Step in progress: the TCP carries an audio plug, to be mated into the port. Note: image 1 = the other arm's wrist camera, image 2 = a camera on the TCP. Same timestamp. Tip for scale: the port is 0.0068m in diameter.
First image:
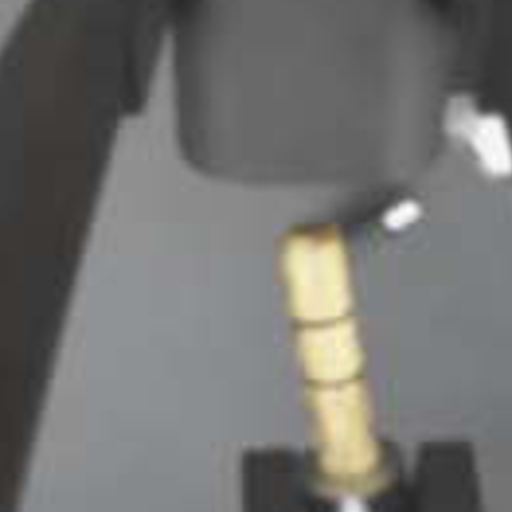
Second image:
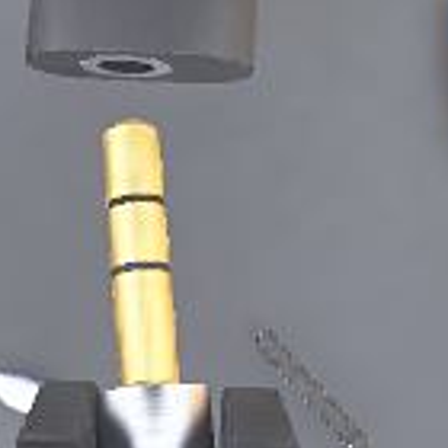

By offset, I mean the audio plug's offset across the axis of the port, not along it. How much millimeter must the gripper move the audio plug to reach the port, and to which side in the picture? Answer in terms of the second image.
1 mm to the left
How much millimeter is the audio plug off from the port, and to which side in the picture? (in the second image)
1 mm to the right
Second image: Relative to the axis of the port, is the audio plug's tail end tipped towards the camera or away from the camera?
towards
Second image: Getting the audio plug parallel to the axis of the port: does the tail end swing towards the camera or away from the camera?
away
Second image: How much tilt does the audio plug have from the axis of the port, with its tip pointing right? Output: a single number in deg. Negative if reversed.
-7
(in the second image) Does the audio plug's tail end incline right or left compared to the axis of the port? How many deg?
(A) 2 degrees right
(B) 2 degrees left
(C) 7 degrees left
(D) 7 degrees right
D
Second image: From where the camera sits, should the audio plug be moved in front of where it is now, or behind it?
behind
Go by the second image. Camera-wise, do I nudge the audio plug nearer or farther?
farther
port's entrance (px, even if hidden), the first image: [295, 142]
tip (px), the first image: [308, 229]
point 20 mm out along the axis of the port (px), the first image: [297, 291]
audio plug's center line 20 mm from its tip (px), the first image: [336, 392]
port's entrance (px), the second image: [126, 66]
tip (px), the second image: [129, 127]
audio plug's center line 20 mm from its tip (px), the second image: [142, 300]
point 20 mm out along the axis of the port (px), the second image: [115, 234]
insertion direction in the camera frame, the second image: [0.06, -1.00, -0.06]
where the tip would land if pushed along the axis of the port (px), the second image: [134, 59]
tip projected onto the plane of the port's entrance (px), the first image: [308, 165]
